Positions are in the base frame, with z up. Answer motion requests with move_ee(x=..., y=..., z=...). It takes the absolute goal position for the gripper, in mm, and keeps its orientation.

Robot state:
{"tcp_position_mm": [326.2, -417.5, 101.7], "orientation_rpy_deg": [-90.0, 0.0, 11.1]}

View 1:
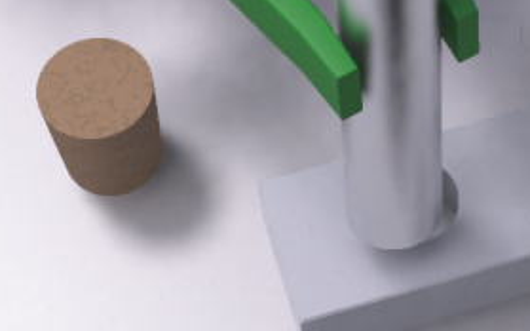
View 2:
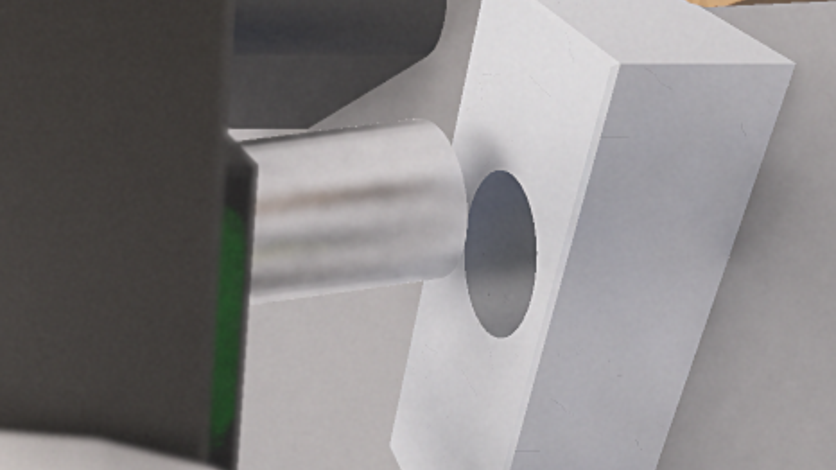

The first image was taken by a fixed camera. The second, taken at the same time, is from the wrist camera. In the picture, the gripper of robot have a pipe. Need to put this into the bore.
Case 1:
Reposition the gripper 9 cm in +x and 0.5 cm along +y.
move_ee(x=416.2, y=-412.5, z=101.7)
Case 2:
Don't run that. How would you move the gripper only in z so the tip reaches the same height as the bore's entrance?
move_ee(x=326.2, y=-417.5, z=91.7)
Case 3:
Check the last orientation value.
[-90.0, 0.0, 11.1]
